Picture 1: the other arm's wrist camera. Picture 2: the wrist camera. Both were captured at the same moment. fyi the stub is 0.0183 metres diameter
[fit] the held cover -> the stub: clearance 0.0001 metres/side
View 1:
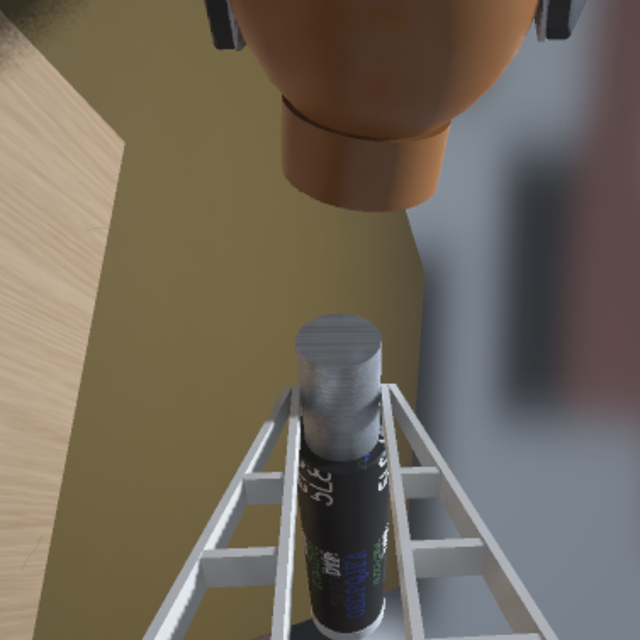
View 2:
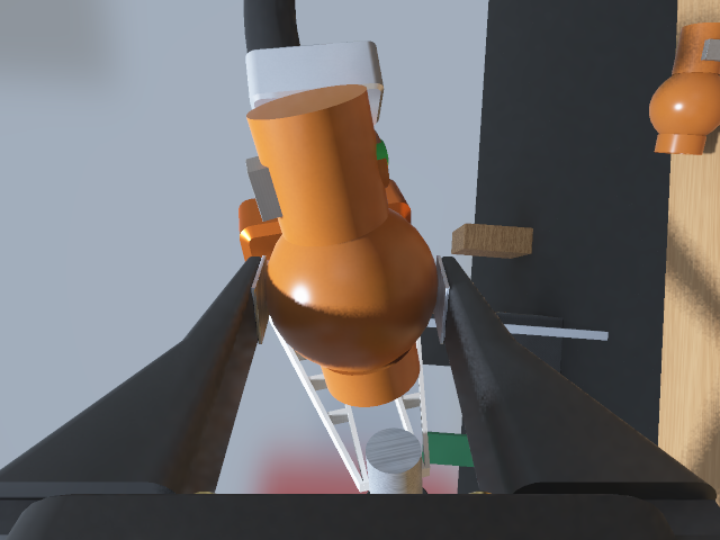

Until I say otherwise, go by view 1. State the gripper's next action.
Swing the held cover's back end 7° left, pivoting on its leading end. Move the held cover 4.6 mm left and 1.5 mm to the near side. Then push it straight on.
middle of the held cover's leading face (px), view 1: x=359, y=172
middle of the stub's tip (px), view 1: x=338, y=339
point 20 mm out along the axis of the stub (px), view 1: x=335, y=257
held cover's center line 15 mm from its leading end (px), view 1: x=370, y=80
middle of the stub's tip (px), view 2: x=393, y=449
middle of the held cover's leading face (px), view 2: x=372, y=372
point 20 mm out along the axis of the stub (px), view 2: x=390, y=405
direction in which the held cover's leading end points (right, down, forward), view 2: [0.20, 0.85, 0.49]
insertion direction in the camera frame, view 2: [0.08, 0.86, 0.50]
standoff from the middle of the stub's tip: 35.9 mm
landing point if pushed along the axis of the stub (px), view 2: x=380, y=456
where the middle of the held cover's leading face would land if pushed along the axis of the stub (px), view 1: x=360, y=334
